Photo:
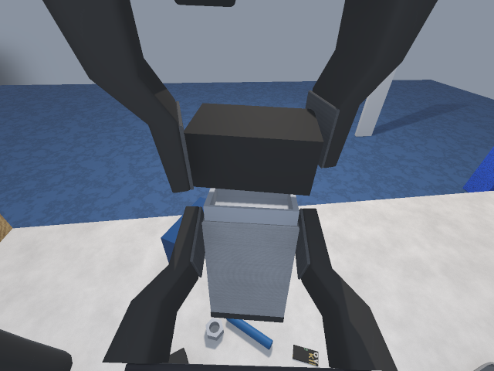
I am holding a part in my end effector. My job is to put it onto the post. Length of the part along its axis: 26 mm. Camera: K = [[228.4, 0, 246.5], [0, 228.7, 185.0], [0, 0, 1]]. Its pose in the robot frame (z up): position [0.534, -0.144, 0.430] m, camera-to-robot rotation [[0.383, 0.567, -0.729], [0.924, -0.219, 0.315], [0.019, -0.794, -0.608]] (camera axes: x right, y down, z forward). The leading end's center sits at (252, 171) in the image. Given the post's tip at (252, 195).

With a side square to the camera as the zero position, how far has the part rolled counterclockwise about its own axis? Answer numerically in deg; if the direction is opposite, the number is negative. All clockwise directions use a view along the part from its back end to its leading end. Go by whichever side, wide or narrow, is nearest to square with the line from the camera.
-3
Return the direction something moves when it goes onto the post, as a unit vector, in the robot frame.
[0.11, -0.05, -0.99]
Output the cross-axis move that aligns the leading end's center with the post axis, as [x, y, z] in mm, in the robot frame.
[-0.1, 0.2, 0.0]
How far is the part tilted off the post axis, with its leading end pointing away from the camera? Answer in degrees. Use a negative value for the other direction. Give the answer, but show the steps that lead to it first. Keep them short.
Leading end at (252, 171)
20 mm back along its center line: (254, 133)
If it were straight, that would be at (254, 130)
The difference has a component of 2.4 px toward the camera
At about 0.69 px/mm, that's 2.4 / 0.69 = 3.5 mm
Its back end leans asin(3.5 / 20) = 10° that way, so its leading end points away from the camera
Answer: 10
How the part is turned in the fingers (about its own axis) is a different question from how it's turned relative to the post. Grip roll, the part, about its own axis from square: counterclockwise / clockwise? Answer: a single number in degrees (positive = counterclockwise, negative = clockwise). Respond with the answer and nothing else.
-22
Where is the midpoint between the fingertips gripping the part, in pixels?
(253, 163)
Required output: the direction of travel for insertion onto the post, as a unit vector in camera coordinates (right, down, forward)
[-0.02, 0.86, 0.50]
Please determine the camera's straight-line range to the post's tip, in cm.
11.8 cm
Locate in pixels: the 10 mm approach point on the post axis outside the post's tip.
(252, 177)
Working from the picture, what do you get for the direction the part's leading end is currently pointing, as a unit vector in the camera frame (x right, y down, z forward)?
[-0.02, 0.76, 0.65]
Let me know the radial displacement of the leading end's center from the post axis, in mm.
0.2 mm
